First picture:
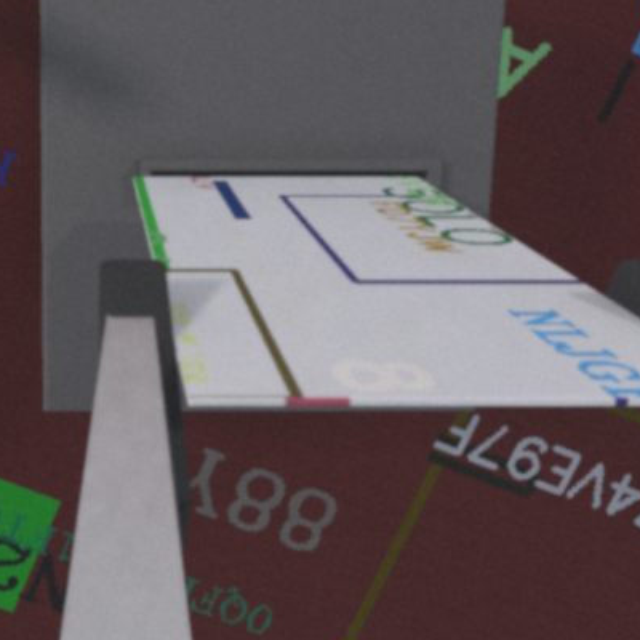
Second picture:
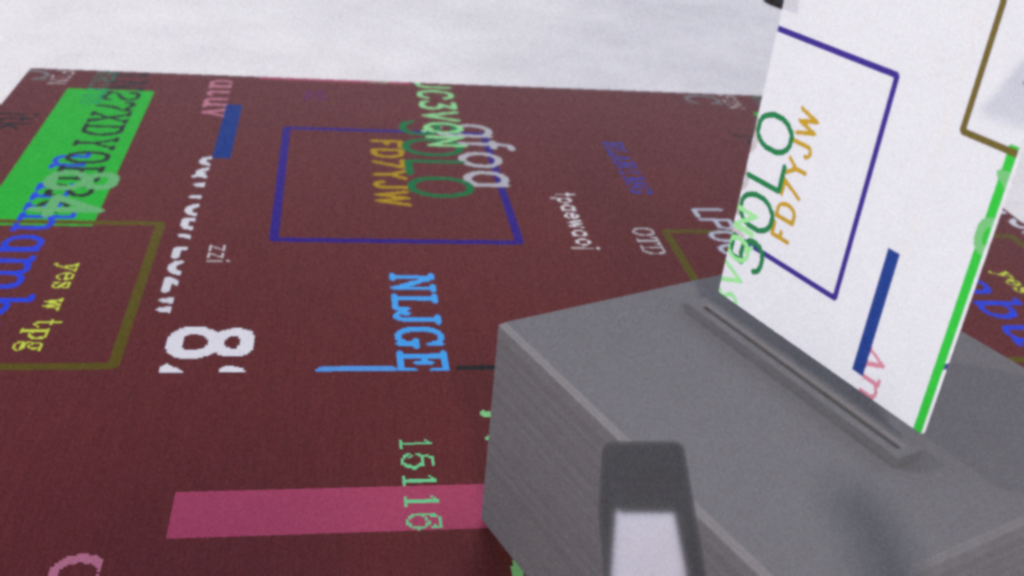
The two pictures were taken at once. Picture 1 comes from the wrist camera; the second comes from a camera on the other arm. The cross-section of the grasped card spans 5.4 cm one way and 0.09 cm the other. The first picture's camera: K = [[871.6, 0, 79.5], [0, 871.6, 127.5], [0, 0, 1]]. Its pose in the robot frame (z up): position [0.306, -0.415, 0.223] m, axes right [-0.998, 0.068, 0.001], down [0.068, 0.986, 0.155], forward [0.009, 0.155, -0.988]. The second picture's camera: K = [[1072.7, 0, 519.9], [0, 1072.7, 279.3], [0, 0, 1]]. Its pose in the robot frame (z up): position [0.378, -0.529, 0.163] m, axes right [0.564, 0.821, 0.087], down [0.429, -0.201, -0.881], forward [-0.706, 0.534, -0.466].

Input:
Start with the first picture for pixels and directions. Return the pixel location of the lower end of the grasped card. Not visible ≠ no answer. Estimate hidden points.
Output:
(275, 179)
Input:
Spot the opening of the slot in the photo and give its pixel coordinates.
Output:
(289, 176)
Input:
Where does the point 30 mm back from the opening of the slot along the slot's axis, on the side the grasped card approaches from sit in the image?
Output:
(333, 214)
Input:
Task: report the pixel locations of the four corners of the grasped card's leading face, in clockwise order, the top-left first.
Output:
(141, 176), (409, 176), (409, 181), (140, 181)
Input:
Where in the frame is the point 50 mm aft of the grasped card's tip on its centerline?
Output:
(356, 269)
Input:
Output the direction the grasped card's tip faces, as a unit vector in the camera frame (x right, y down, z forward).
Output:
[0.00, -0.19, 0.98]
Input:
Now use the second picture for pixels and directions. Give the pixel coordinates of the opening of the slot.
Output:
(792, 368)
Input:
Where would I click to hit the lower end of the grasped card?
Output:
(811, 356)
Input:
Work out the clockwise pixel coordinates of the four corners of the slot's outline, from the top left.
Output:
(704, 307), (709, 306), (898, 441), (892, 443)
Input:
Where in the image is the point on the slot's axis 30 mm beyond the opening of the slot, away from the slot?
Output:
(826, 230)
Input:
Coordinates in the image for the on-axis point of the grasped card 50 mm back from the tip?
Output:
(881, 104)
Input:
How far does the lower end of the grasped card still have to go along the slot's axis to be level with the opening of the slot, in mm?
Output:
5.4 mm
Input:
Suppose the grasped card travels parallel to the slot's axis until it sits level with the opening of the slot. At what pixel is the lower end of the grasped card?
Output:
(805, 379)
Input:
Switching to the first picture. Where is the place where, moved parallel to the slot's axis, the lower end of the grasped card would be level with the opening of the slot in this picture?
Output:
(269, 173)
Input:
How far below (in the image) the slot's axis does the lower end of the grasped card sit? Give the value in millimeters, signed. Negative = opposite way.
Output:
-0.6
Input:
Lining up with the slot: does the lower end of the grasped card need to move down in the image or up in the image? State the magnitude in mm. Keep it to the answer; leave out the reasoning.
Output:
down, 0.6 mm
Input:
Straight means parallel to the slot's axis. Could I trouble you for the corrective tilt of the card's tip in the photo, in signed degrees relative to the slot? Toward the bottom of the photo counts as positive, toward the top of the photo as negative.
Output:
+2°
